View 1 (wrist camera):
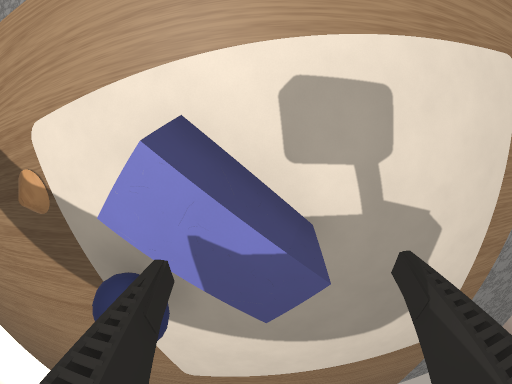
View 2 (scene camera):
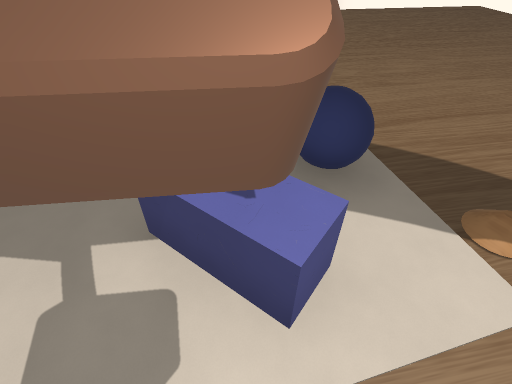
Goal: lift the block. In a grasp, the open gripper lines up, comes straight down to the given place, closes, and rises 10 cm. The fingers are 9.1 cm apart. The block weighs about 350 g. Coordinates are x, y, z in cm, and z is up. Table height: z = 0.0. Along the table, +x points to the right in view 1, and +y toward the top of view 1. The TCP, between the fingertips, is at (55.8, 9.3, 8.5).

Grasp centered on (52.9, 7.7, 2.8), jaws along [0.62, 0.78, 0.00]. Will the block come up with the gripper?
Yes
